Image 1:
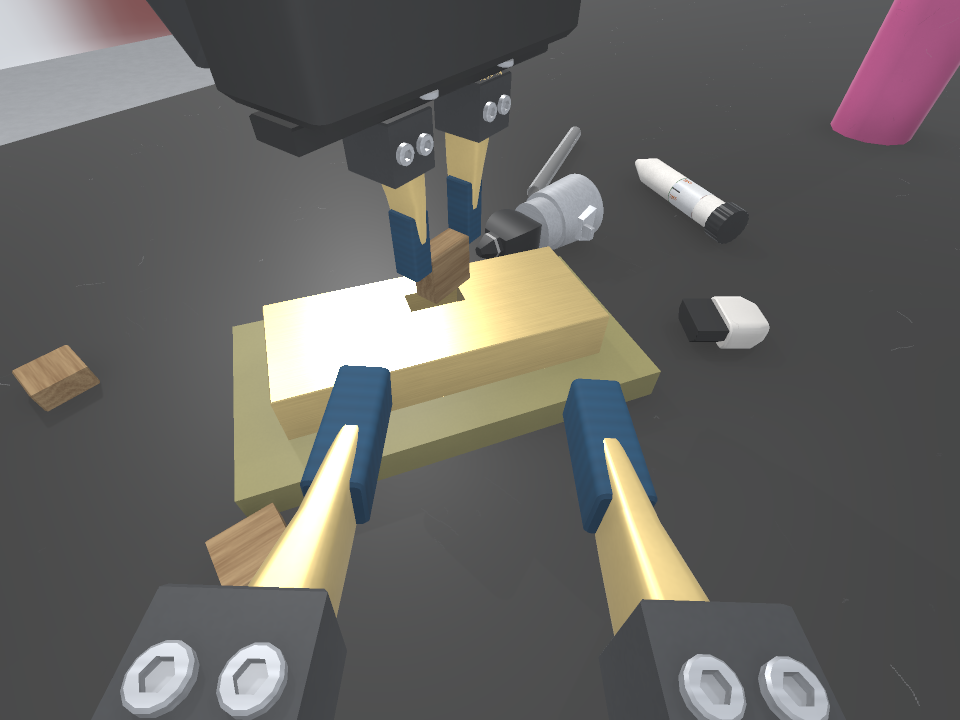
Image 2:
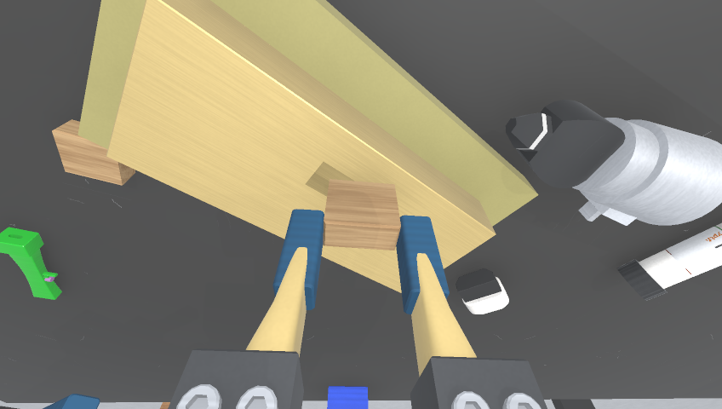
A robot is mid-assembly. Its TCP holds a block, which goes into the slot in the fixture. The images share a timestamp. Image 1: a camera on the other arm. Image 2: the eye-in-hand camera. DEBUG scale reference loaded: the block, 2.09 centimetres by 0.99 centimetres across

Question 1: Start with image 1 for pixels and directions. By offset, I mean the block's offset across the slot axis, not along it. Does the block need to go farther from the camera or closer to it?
Closer to the camera, by 4.8 mm.
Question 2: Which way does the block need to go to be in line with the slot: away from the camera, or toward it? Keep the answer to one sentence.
It needs to go toward the camera.
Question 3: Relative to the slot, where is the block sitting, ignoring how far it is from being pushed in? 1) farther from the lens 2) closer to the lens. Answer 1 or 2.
1
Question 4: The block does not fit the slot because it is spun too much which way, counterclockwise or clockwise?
counterclockwise
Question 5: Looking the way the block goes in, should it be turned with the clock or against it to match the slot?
With it
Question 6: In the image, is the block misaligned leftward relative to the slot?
No
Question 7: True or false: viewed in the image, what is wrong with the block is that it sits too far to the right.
True
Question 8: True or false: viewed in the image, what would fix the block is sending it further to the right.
False
